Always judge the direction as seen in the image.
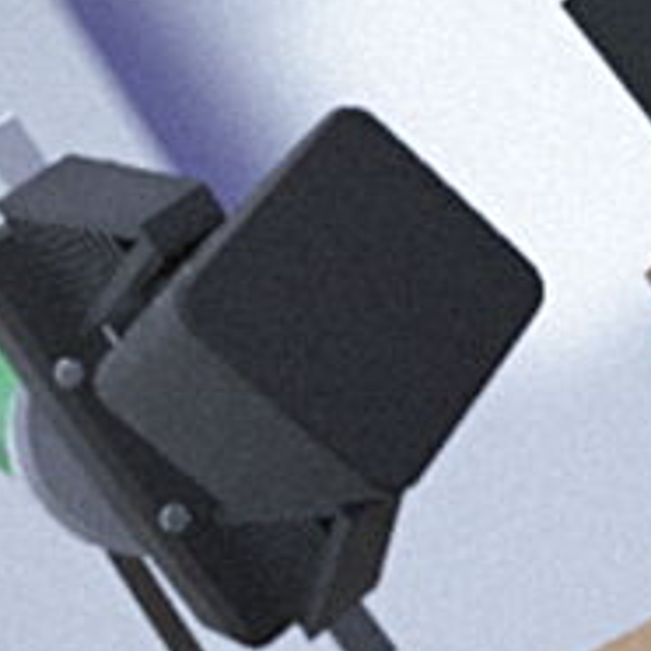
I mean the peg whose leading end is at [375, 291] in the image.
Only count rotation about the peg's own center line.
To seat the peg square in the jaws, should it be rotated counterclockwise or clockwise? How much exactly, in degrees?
14° clockwise
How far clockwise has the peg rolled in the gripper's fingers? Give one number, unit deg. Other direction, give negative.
-14
